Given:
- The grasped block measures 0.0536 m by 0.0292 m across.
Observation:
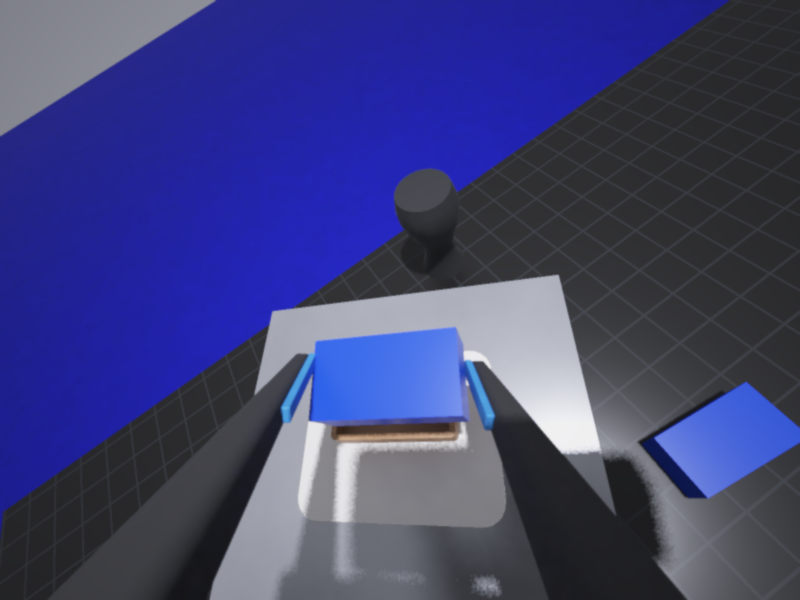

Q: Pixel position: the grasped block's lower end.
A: (398,385)

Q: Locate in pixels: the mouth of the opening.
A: (391,399)

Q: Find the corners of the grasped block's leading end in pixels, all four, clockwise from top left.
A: (339,354), (463,344), (469,421), (334,426)

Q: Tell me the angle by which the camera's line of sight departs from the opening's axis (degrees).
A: 22

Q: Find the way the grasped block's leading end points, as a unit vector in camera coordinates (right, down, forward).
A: [0.28, 0.39, 0.88]

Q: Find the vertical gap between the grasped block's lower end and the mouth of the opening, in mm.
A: 30.9

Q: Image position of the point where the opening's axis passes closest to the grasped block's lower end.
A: (369,381)

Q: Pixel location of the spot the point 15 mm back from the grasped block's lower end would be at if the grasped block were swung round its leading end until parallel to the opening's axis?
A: (387,374)

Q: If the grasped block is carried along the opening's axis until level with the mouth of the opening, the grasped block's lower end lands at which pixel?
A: (416,403)

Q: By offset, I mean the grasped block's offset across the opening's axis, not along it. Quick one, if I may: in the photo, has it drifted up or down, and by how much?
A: Down, 2.6 mm

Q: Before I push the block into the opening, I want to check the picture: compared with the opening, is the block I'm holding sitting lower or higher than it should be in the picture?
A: lower

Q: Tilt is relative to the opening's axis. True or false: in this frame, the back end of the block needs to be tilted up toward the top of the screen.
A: True

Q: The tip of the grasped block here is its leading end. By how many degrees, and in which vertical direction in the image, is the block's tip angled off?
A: 6° up
